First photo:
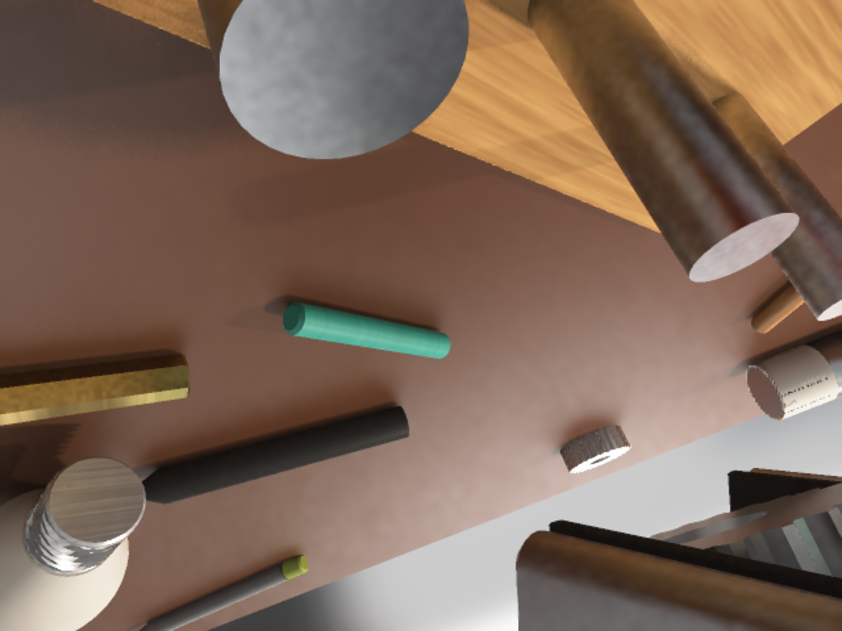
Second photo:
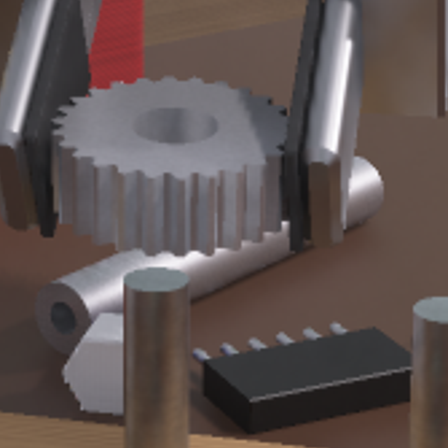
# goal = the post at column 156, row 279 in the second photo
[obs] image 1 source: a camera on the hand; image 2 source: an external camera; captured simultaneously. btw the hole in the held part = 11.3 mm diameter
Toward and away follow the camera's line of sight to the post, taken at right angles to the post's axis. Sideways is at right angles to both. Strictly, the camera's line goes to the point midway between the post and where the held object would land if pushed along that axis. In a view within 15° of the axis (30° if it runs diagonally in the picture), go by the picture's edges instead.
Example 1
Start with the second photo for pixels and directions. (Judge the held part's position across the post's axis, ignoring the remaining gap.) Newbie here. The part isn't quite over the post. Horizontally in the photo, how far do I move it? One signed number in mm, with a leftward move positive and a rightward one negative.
+2 mm

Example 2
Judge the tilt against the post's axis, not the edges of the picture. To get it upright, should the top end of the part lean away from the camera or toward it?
away

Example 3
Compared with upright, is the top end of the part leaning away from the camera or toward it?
toward

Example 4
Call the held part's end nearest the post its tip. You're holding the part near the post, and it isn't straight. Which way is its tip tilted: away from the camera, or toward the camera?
away

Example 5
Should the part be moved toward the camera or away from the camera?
away from the camera

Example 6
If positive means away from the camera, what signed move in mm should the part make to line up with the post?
+19 mm

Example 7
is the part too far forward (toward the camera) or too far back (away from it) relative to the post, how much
too far forward, 19 mm
